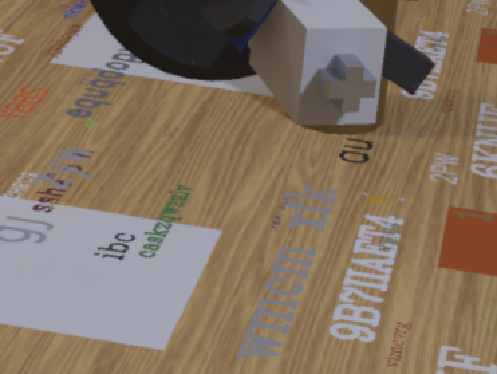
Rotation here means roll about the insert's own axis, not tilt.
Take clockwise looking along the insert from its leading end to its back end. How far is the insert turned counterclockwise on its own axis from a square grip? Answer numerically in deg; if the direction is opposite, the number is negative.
32
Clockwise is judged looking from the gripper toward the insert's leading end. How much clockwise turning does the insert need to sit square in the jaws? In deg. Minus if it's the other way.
-32
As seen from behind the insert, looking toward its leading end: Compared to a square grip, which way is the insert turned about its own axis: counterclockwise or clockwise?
clockwise
